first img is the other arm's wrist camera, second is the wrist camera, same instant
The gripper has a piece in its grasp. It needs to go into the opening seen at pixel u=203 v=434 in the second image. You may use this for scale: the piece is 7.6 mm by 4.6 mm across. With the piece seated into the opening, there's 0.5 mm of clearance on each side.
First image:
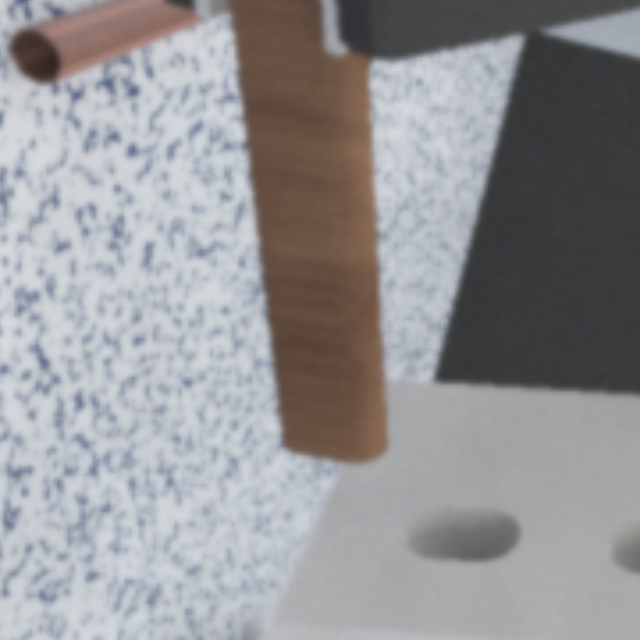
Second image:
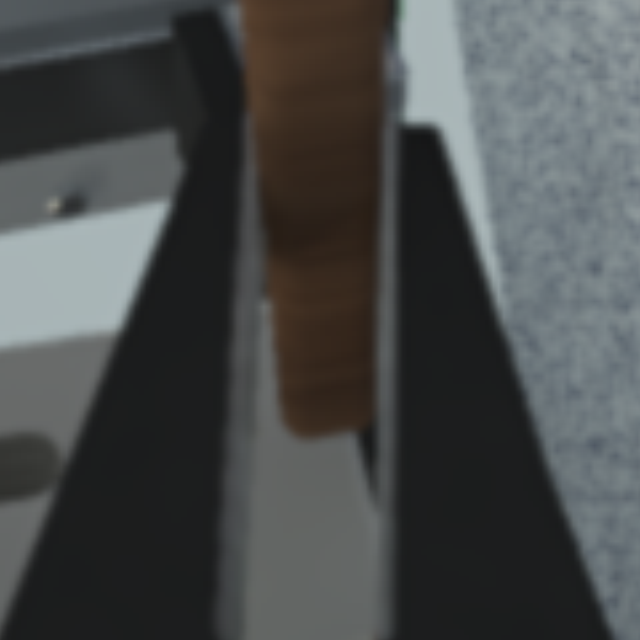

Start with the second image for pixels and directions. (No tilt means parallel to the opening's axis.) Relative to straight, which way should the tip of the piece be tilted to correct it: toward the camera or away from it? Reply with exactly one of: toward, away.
toward

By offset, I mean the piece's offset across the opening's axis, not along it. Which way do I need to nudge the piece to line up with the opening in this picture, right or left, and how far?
Left, 9 mm

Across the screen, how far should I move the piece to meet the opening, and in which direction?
9 mm to the left

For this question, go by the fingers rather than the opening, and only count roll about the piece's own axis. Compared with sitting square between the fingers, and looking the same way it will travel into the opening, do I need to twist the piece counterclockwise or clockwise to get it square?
clockwise

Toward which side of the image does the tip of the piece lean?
Right

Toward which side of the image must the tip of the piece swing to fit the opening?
Left
